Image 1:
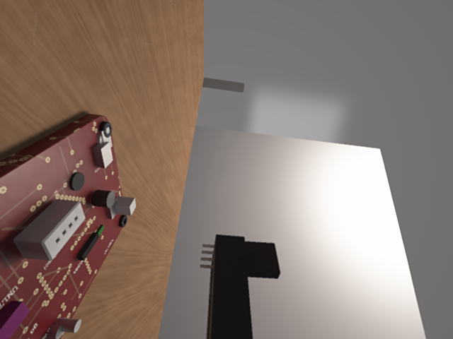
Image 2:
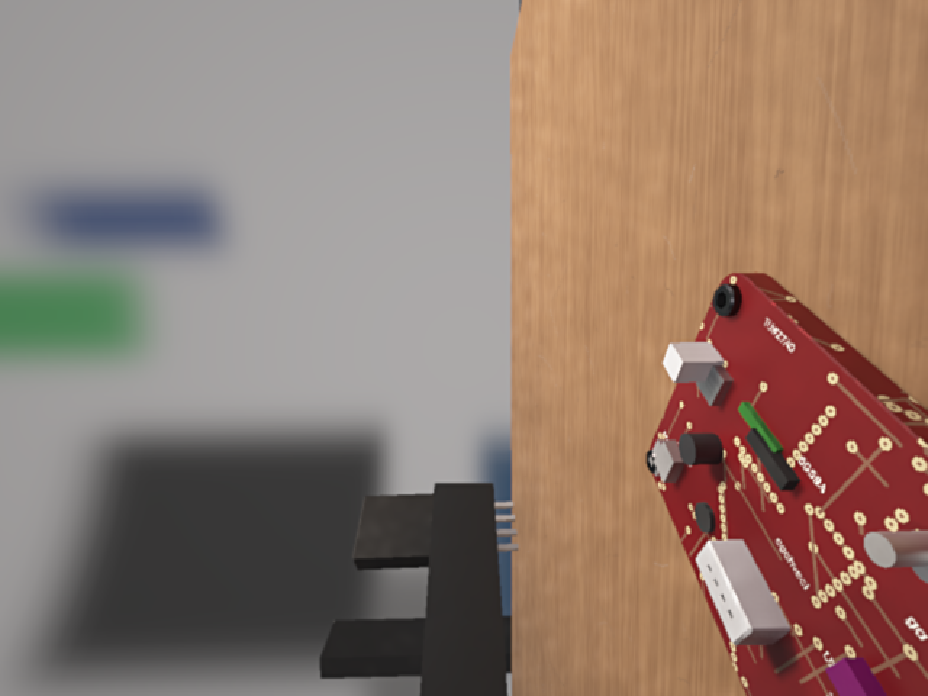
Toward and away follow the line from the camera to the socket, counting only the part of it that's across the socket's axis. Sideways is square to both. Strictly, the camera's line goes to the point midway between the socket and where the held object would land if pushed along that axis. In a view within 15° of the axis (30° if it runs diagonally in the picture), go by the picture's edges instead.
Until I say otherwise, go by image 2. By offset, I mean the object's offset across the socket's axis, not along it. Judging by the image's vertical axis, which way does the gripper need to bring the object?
Down
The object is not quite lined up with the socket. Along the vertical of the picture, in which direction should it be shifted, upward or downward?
Downward
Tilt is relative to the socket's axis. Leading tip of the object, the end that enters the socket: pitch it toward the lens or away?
Away
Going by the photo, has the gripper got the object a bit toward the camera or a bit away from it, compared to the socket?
A bit toward the camera, 10.4 mm.
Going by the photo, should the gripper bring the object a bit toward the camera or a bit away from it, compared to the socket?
A bit away from the camera, 10.4 mm.
